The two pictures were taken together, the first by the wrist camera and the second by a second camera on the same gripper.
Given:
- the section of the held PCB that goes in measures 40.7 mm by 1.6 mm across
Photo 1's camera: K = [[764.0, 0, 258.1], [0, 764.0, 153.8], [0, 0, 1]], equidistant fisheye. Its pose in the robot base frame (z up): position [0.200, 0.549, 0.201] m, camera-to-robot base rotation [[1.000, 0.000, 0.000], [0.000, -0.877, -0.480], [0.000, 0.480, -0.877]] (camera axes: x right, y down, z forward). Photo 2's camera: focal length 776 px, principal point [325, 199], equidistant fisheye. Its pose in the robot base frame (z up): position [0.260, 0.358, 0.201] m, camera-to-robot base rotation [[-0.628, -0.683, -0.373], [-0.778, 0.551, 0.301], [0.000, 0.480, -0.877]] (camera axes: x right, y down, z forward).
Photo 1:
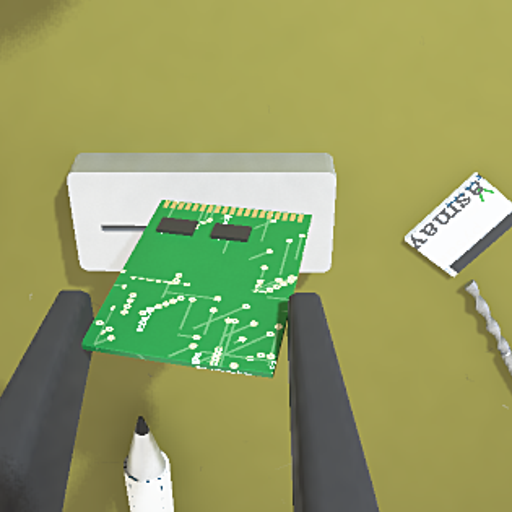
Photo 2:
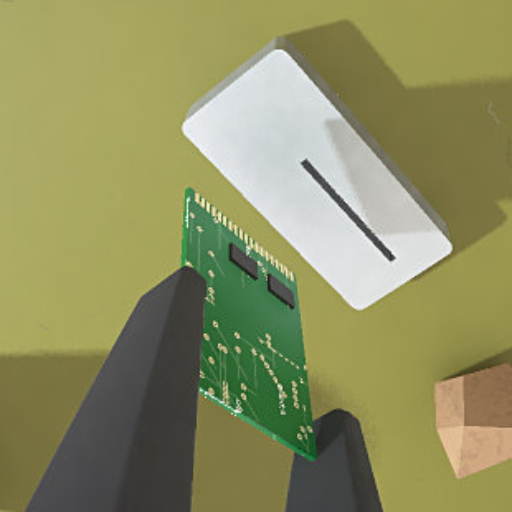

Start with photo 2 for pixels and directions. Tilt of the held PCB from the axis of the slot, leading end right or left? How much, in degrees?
Left, 7°
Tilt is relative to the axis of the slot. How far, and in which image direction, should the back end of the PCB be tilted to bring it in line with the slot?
7° to the left
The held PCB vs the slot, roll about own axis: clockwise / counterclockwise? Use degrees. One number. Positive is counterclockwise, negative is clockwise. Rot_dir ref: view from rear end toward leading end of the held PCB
0
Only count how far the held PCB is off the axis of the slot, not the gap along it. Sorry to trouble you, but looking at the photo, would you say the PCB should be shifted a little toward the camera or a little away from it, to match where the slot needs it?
away
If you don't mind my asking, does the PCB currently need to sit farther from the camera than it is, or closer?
farther
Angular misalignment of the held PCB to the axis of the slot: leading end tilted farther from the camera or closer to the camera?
Closer
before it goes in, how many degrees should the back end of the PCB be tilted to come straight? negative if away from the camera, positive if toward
+8°
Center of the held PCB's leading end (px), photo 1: [235, 209]
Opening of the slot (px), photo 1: [168, 228]
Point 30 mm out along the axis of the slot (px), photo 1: [157, 291]
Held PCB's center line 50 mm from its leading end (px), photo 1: [186, 331]
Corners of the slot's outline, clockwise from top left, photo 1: [100, 225], [236, 226], [237, 232], [101, 231]
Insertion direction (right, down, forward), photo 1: [0.00, -0.48, 0.88]
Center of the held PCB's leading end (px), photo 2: [242, 234]
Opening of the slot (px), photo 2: [350, 212]
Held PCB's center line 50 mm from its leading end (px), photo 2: [249, 385]
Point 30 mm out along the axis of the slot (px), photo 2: [353, 272]
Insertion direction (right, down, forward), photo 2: [0.00, -0.48, 0.88]
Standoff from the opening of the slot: 1.9 cm
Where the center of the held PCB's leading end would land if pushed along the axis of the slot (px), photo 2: [249, 199]
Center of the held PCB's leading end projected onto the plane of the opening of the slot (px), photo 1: [237, 173]
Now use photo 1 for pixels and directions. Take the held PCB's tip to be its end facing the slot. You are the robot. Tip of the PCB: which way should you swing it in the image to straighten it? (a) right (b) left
b
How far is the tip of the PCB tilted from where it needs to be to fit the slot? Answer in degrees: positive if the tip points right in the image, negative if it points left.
+11°
